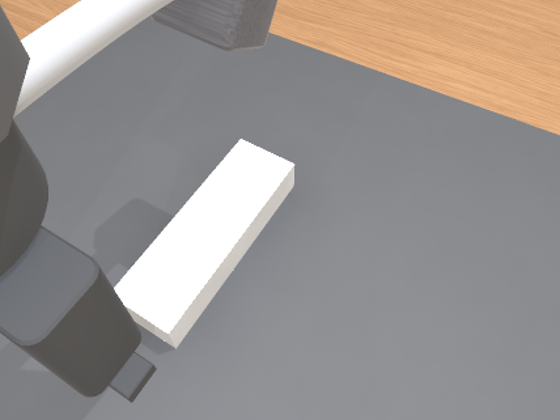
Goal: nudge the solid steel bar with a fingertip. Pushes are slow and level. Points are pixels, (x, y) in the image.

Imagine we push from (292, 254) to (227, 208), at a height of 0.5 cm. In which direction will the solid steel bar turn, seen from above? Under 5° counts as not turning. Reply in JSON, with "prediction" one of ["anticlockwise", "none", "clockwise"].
{"prediction": "anticlockwise"}

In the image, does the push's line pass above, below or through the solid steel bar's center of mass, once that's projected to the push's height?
Above it

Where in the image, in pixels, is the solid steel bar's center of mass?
(211, 234)

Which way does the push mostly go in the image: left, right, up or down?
left
